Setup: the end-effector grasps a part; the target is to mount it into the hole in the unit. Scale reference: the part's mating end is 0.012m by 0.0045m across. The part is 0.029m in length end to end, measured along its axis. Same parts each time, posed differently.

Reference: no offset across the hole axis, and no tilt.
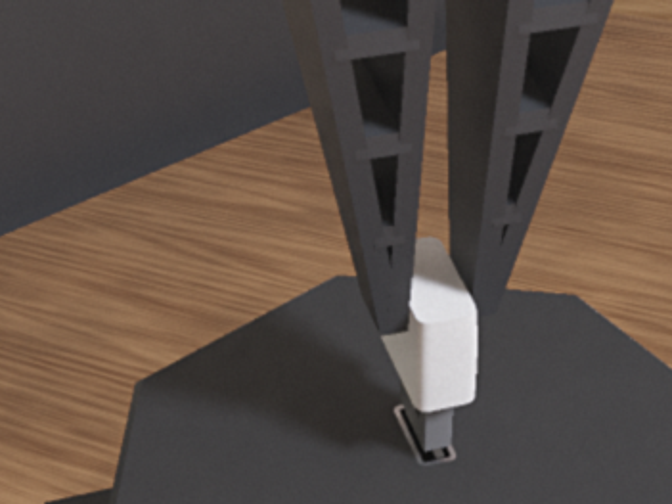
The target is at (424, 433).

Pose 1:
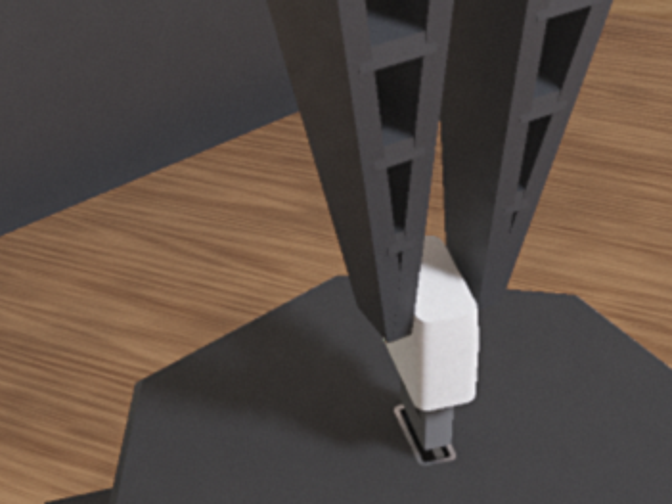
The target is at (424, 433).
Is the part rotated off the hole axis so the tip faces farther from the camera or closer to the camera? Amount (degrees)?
0 deg
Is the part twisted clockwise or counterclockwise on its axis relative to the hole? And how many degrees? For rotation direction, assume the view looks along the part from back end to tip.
0 deg
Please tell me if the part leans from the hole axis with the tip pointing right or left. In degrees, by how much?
0 deg
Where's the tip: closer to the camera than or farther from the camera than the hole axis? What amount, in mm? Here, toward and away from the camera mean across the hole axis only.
0.0 mm

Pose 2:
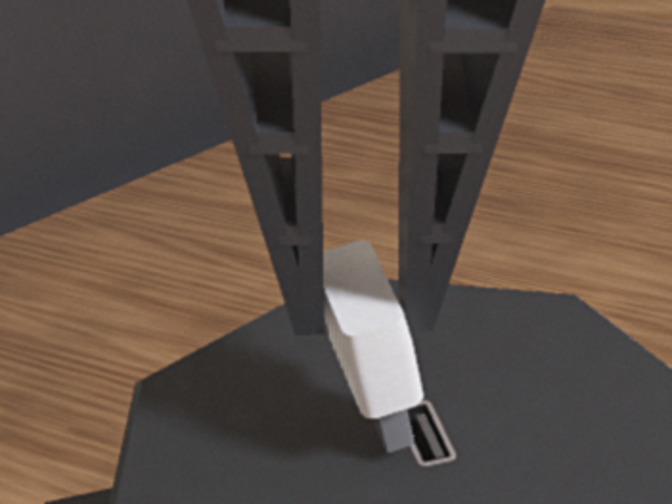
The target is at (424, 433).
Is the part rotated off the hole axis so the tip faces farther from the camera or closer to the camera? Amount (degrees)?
4 deg farther
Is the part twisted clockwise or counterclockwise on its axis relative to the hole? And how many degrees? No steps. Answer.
1 deg clockwise
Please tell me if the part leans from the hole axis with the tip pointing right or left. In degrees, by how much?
9 deg right
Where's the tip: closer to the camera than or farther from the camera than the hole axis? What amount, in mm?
1.7 mm closer

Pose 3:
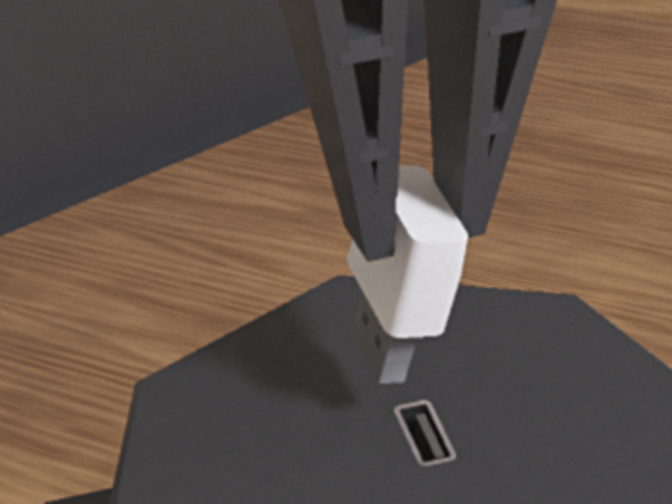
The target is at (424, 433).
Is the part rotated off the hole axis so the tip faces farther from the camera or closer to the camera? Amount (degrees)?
4 deg closer
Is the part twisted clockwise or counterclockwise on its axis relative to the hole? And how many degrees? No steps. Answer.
3 deg counterclockwise
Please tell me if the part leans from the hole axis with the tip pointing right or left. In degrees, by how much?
12 deg left
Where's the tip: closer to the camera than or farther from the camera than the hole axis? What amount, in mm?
6.7 mm farther

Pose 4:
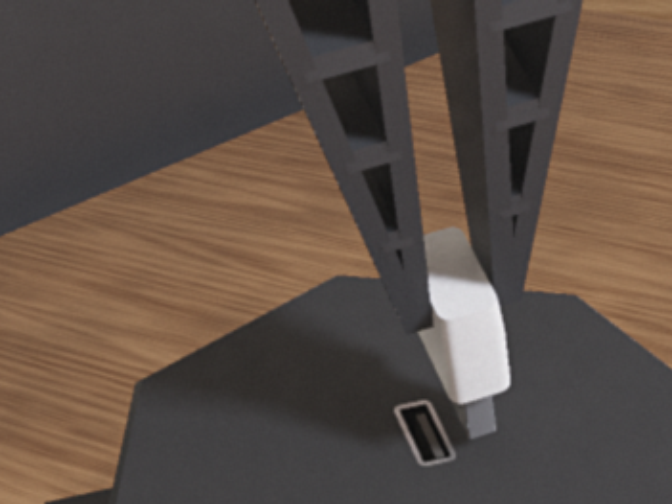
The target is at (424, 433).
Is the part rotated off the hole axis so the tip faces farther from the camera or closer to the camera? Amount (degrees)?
3 deg farther
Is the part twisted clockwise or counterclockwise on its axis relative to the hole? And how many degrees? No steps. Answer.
0 deg
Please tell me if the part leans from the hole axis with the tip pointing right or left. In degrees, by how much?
8 deg right
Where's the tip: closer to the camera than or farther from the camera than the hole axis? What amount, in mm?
1.5 mm farther

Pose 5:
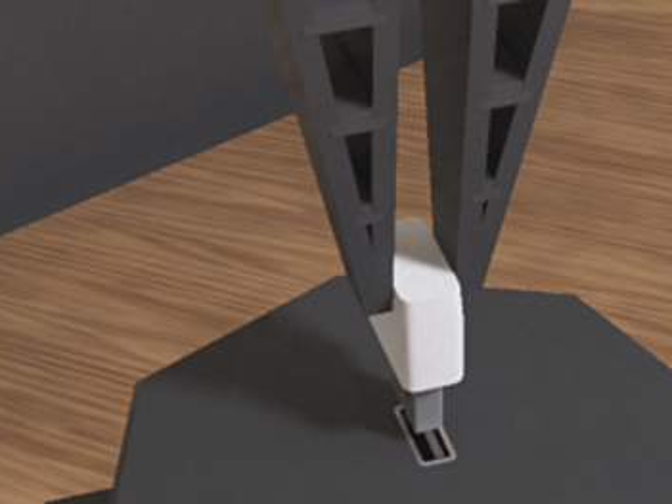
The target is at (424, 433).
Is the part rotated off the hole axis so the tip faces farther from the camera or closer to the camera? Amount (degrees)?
0 deg
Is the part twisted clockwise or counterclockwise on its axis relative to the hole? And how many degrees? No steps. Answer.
0 deg
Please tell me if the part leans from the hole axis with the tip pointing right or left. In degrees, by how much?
2 deg right
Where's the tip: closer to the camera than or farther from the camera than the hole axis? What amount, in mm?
2.8 mm farther
